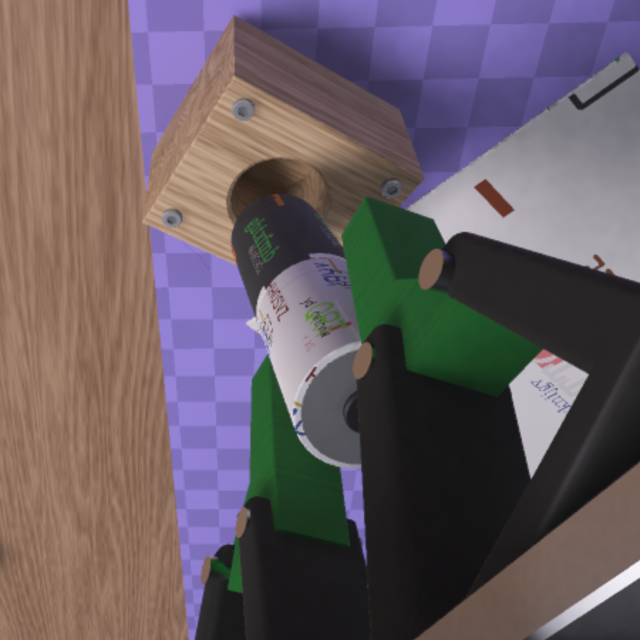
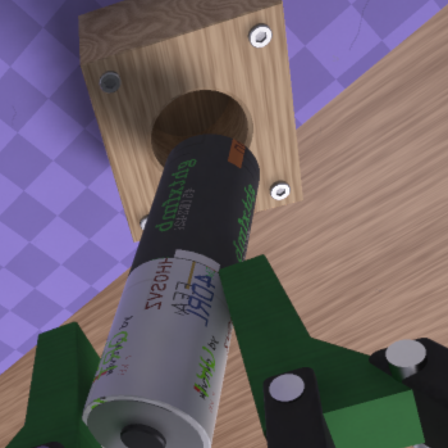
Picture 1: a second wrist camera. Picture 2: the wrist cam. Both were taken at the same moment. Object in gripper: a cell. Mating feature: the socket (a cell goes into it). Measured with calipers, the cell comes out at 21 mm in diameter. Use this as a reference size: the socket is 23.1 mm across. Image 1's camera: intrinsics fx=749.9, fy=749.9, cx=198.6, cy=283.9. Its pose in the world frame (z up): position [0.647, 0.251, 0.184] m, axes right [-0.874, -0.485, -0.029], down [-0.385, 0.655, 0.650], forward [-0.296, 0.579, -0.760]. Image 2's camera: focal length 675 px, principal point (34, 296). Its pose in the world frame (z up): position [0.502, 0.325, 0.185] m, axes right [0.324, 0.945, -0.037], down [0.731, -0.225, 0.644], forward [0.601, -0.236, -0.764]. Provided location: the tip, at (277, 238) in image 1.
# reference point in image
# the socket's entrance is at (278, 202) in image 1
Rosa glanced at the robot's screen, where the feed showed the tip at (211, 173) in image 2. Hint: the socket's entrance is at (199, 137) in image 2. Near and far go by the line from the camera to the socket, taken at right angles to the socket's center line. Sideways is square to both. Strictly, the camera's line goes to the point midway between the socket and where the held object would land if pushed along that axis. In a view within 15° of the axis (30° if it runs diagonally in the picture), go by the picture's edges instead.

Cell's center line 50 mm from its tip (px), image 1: (332, 341)
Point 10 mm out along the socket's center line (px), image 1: (281, 227)
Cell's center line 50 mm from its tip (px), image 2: (168, 341)
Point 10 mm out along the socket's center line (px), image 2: (206, 158)
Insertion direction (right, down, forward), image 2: [0.04, -0.64, 0.76]
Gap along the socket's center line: 15.0 mm
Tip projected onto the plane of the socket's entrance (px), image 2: (201, 141)
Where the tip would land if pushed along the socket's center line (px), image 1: (274, 201)
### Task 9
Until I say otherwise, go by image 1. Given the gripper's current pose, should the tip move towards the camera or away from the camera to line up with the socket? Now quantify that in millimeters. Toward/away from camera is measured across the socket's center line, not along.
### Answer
Away, 0.5 mm
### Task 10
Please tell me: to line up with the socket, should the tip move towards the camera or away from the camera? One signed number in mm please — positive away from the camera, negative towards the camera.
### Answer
0.5
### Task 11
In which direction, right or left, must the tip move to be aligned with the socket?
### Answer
Right
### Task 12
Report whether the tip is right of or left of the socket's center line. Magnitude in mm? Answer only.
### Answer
Left, 1.1 mm
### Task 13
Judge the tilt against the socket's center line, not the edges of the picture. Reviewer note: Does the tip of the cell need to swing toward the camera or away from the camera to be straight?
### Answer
The tip needs to swing 16.5° toward the camera.
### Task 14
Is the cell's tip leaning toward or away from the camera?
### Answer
It's leaning away from the camera.
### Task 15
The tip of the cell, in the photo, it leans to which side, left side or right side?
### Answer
left
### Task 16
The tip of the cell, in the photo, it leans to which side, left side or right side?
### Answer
left
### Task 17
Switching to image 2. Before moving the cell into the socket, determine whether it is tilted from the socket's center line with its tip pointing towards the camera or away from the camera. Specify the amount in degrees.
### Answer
Towards, 1.0°
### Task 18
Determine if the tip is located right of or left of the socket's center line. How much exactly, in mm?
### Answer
Right, 0.1 mm
